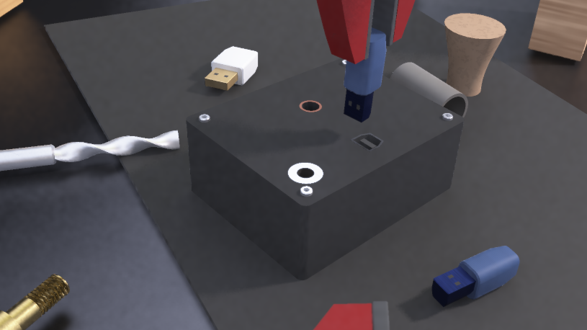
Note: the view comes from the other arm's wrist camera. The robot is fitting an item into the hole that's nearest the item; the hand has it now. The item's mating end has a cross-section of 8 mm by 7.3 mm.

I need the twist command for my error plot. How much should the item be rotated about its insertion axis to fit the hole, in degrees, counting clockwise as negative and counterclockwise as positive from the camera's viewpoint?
-8°
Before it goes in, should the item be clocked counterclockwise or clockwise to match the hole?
clockwise
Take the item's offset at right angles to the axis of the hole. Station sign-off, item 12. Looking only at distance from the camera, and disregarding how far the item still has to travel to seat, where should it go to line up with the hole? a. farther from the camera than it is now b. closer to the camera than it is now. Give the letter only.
b
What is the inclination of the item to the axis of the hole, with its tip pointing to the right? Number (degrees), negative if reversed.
-2
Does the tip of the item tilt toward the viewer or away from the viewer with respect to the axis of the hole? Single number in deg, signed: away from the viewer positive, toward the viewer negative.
2
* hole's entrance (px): (368, 141)
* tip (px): (358, 114)
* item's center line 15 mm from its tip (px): (363, 78)
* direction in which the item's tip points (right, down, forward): [-0.11, 0.80, 0.59]
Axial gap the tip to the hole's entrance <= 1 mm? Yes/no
no
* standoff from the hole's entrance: 8 mm
